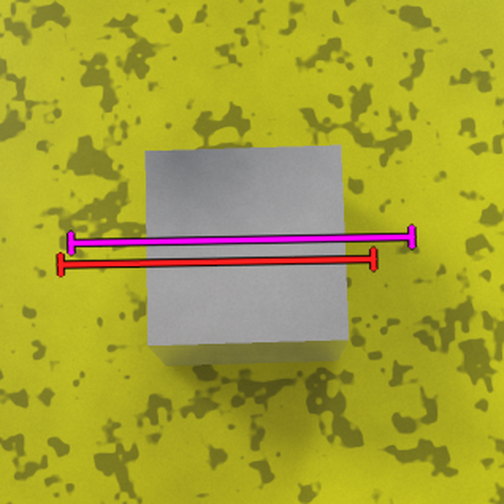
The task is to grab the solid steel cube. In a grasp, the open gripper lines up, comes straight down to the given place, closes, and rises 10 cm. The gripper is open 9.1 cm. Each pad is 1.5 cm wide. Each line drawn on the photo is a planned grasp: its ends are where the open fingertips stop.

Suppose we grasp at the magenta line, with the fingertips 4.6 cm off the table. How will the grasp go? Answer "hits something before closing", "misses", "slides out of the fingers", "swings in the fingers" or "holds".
holds
